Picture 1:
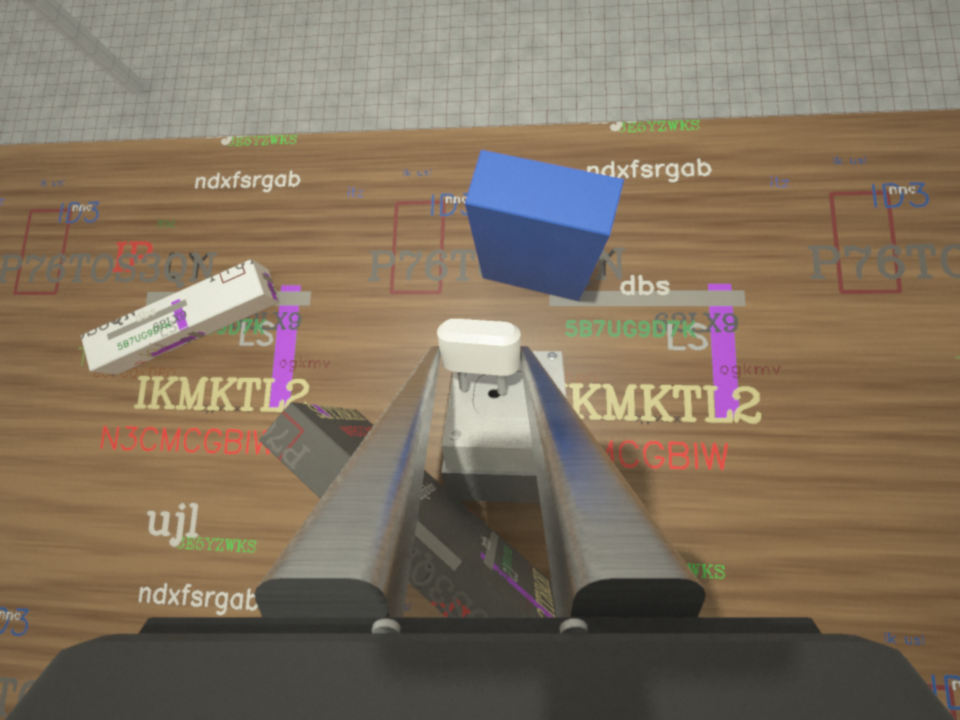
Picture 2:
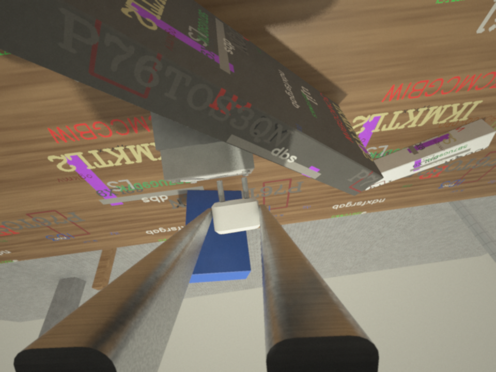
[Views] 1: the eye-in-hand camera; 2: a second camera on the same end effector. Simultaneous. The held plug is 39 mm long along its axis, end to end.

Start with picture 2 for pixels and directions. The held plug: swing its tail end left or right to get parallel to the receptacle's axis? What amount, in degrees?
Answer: 0 degrees

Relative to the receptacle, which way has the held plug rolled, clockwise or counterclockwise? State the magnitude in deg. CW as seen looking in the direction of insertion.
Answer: 6 degrees clockwise

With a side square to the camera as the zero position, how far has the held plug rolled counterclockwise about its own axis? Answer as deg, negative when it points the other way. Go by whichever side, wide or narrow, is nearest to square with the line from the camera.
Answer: -3

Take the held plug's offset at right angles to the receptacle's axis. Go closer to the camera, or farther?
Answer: Farther.

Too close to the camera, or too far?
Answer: Too close.

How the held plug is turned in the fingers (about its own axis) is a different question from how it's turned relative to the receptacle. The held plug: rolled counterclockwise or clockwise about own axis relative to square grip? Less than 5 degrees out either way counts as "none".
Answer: clockwise
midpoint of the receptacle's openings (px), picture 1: [513, 393]
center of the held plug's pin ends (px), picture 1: [482, 390]
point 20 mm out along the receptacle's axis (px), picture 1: [513, 364]
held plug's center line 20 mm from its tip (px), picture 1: [480, 360]
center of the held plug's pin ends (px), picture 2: [231, 179]
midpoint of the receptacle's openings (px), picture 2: [211, 177]
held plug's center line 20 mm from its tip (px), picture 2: [235, 204]
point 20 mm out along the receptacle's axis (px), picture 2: [215, 202]
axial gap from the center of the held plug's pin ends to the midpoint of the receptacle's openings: 3.5 mm
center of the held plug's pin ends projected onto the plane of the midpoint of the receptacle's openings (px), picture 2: [231, 174]
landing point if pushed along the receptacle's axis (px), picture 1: [483, 394]
